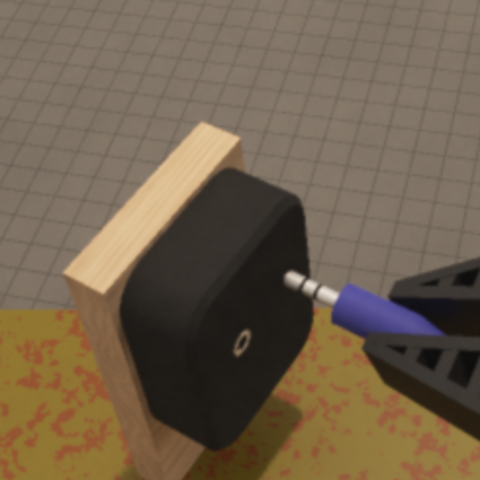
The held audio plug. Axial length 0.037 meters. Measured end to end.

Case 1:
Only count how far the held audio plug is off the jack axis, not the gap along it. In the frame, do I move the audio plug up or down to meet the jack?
down
